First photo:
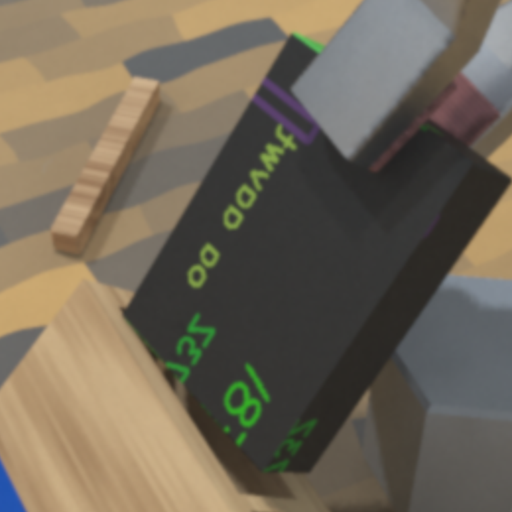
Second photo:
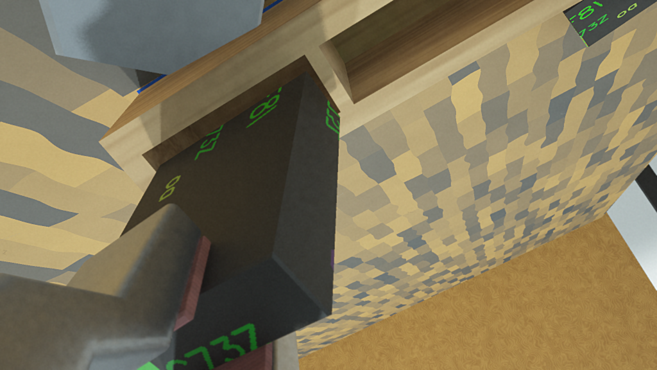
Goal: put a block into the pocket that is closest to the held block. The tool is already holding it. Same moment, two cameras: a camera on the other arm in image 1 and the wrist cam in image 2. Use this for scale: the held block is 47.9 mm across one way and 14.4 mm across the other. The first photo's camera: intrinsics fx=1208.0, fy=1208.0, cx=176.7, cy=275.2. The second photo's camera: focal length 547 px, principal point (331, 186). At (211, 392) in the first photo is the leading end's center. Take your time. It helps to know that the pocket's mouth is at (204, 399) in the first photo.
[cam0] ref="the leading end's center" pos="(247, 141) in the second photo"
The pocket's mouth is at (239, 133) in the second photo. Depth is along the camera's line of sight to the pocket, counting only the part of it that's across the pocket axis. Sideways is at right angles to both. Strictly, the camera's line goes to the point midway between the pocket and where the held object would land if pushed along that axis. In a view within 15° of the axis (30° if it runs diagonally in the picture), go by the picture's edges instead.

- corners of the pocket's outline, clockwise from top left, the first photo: (118, 306), (175, 320), (297, 500), (239, 494)
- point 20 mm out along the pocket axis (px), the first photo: (265, 326)
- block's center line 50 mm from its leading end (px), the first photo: (348, 179)
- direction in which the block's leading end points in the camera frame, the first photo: [-0.50, 0.81, 0.31]
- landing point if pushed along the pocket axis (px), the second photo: (248, 136)
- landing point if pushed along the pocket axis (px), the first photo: (201, 403)
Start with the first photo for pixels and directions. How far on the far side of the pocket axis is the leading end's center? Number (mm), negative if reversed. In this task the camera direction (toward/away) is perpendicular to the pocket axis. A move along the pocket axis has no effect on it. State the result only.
-2.3
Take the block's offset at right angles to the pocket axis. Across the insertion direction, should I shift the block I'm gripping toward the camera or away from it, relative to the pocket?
I should shift it away from the camera.
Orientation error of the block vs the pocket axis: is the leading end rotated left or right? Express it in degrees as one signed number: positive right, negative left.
7
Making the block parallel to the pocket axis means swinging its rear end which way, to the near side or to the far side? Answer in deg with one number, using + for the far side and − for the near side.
-2
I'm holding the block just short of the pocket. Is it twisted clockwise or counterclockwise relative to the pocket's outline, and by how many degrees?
Counterclockwise, 3 degrees.
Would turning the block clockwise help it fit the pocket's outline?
Yes.
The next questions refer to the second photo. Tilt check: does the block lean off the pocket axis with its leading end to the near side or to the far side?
near side
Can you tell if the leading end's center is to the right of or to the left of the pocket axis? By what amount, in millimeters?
right, 2.3 mm
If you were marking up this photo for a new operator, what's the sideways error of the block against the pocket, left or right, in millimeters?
Right, 2.3 mm
